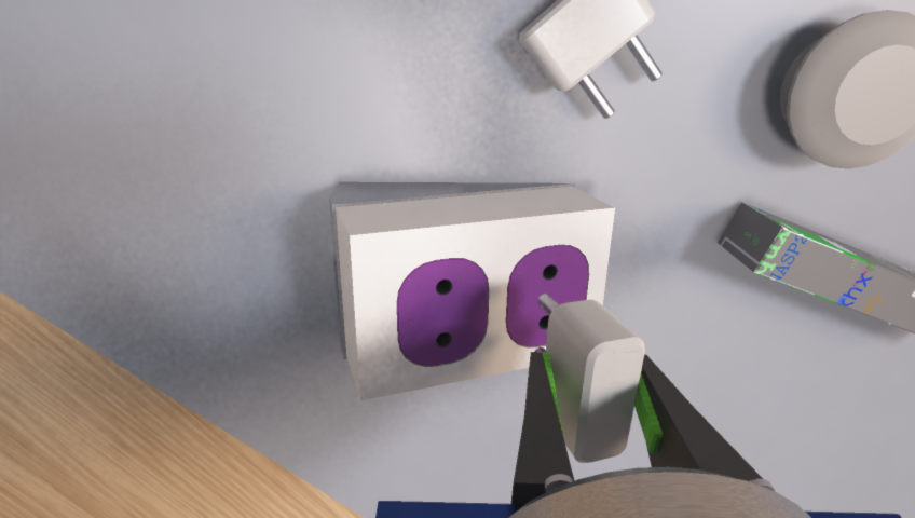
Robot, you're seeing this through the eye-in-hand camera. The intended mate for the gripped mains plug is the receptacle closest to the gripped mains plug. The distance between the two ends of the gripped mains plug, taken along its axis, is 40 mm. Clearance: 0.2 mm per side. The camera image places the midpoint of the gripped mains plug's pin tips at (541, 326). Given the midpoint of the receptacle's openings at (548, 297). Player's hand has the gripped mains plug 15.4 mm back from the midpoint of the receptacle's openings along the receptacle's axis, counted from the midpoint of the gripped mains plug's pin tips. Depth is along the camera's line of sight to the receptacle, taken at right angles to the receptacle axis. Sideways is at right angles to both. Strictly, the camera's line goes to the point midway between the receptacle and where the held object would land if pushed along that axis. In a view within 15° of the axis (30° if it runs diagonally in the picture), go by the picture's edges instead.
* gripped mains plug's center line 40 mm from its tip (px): (611, 406)
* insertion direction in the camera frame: [-0.33, -0.37, 0.87]
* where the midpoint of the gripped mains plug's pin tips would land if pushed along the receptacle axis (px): (519, 304)
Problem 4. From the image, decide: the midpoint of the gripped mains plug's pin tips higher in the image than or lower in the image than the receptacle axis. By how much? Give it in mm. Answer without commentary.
lower, 8 mm
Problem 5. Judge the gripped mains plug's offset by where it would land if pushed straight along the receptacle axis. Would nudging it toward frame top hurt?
No
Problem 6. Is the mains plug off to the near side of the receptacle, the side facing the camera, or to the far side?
near
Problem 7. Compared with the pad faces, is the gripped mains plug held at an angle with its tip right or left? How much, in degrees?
left, 19°
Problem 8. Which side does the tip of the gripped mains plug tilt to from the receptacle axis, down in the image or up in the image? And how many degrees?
up, 2°
